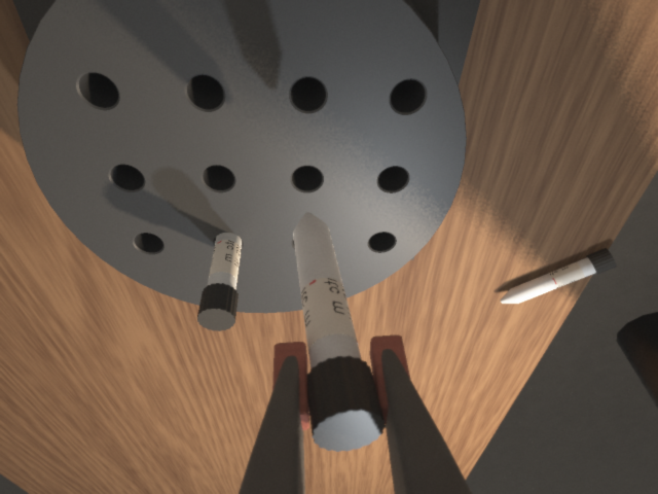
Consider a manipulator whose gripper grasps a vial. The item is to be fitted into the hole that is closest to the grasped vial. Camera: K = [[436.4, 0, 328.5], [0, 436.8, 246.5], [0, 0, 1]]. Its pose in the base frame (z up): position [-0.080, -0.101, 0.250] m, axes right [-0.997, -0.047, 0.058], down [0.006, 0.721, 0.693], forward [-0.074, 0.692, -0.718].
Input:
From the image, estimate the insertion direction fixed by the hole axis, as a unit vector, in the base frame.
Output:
[0.00, 0.00, -1.00]

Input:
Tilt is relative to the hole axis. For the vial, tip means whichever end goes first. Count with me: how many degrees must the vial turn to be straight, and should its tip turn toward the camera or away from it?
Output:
7 degrees, toward the camera.

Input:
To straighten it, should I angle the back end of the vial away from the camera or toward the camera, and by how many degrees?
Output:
Away from the camera, 7 degrees

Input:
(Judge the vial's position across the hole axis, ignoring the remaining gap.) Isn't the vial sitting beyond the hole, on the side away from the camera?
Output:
No

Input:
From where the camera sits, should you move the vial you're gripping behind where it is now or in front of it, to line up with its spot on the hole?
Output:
Behind

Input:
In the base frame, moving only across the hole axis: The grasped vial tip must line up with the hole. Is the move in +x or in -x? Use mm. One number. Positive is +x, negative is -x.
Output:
-0.6

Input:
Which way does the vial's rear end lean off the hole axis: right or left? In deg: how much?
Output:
Right, 5°

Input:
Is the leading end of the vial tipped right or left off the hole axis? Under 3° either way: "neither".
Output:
Left

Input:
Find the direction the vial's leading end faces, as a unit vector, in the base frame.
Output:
[0.08, 0.12, -0.99]

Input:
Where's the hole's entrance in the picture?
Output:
(307, 179)

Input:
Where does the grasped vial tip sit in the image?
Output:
(308, 215)

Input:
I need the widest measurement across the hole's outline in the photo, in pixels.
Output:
30 px

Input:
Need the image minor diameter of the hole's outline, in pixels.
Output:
25 px

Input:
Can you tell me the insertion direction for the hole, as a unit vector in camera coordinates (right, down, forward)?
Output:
[-0.06, -0.69, 0.72]

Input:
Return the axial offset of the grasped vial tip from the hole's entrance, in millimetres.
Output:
38.2 mm

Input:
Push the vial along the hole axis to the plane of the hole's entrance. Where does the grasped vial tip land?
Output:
(306, 159)
